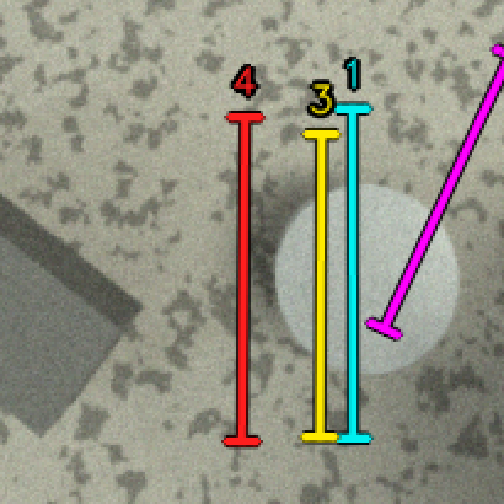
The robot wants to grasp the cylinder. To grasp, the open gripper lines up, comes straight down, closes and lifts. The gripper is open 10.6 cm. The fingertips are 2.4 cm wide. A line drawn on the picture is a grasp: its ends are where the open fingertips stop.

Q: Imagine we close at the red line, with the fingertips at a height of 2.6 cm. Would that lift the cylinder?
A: No.
